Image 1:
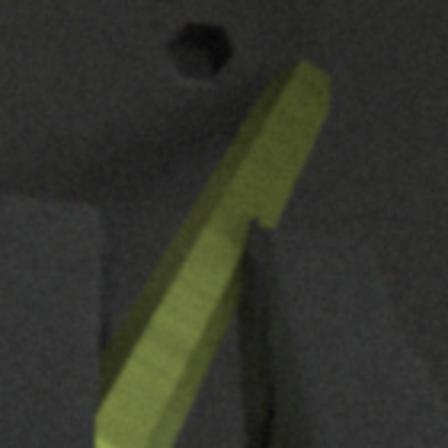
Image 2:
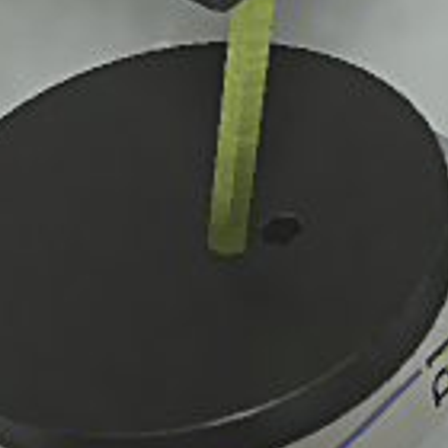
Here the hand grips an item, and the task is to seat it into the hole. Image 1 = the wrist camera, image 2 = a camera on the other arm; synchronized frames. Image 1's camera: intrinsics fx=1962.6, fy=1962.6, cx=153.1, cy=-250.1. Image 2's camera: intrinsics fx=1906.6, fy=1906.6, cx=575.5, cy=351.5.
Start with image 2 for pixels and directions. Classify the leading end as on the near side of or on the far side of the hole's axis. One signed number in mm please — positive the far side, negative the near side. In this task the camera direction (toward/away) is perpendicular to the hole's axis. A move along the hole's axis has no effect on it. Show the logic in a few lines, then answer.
Image 2: leading end at [226, 244], hole at [279, 228]
Image 1: leading end at [302, 90], hole at [200, 54]
Let g be the gap along the axis, d the offset away from image 2's camera, and s the offset to the right in image 2
s ≈ -6.1 mm
In image 2 it looks -0.2 mm out along the axis: 0.73 g + 0.69 d + 0.01 s = -0.2
In image 1 it looks 6.9 mm across the axis (right is positive): -0.74 d - 0.67 s = 6.9
Solving: g = 3.4 mm, d = -3.8 mm
Answer: -3.8

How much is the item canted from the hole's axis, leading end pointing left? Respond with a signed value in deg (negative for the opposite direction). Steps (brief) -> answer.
Leading end at [226, 244]
30 mm back along its center line: [252, 14]
If it were straight, that would be at [159, 30]
The difference has a component of 93.6 px right
At about 10.25 px/mm, that's 93.6 / 10.25 = 9.1 mm
Its rear end leans asin(9.1 / 30) = 18° that way, so its leading end points left
Answer: +18

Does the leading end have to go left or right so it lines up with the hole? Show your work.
Leading end at [226, 244], hole at [279, 228]
Gap along the axis ≈ 3.4 mm
Pushed straight in, it lands at [233, 265]
Its miss has a component of 55.1 px left
Scale that way ≈ 9.03 px/mm
Offset = 55.1 / 9.03 = 6.1 mm
Answer: Right

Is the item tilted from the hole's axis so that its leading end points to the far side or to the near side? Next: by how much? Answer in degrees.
Near side, 1°

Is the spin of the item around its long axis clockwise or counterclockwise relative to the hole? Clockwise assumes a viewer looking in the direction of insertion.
Clockwise

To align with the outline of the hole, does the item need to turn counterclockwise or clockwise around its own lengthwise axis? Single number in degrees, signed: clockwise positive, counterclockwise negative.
-20
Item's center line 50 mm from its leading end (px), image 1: [152, 369]
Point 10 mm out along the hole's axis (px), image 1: [207, 118]
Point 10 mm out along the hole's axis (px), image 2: [261, 163]
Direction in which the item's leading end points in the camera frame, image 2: [-0.21, 0.72, 0.66]
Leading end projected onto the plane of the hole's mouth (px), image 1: [297, 68]
